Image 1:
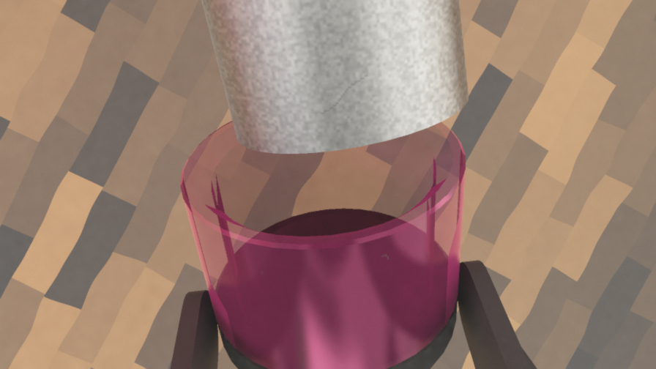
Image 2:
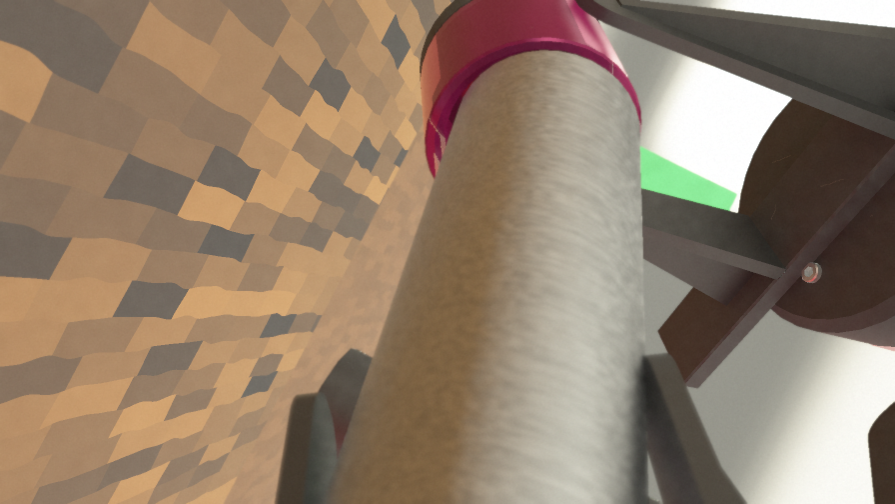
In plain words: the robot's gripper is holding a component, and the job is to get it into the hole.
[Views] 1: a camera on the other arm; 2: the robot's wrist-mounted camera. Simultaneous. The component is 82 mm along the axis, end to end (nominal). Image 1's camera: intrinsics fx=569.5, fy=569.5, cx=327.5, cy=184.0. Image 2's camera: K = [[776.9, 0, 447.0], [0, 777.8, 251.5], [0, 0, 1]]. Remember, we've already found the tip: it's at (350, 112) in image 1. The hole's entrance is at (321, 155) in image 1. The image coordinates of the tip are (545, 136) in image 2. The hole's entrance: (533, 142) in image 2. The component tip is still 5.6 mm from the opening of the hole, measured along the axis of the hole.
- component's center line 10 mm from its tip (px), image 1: (336, 35)
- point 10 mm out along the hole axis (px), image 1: (314, 87)
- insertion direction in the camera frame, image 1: [0.08, 0.83, 0.55]
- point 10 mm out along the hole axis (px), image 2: (542, 173)
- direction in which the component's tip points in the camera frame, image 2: [0.18, -0.62, 0.76]
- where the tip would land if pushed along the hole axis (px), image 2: (540, 119)
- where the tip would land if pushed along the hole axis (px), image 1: (352, 148)
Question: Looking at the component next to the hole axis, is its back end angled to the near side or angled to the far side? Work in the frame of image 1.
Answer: far side
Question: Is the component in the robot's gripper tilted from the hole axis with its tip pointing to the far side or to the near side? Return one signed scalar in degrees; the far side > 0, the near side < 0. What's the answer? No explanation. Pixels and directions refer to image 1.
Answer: -12.4
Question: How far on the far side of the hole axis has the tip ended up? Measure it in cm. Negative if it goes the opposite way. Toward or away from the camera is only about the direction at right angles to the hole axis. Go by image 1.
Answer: 0.10
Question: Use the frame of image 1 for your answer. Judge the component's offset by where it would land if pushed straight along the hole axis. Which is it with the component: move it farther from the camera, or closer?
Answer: Move it closer to the camera, 1.0 mm.
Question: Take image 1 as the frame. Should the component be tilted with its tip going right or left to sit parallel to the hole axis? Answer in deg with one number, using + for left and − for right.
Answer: 5.8
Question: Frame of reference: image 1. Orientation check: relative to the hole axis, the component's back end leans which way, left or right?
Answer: left
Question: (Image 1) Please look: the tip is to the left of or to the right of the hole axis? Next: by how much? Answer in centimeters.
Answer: right, 0.44 cm
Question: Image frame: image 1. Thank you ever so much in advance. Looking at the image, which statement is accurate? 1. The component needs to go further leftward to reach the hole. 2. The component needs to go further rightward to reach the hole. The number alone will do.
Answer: 1
